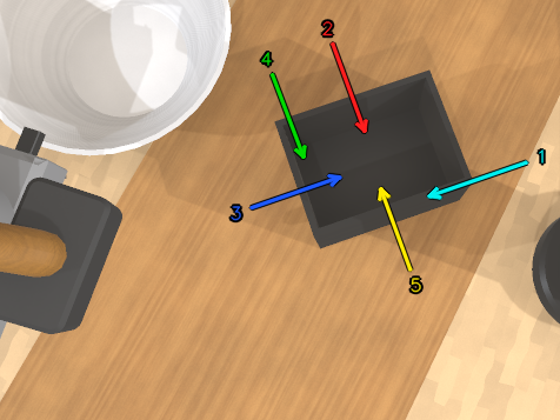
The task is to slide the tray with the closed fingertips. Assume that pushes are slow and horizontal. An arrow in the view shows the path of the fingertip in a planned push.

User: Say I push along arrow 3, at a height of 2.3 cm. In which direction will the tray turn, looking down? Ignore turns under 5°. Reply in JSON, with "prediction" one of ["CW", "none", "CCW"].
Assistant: {"prediction": "none"}
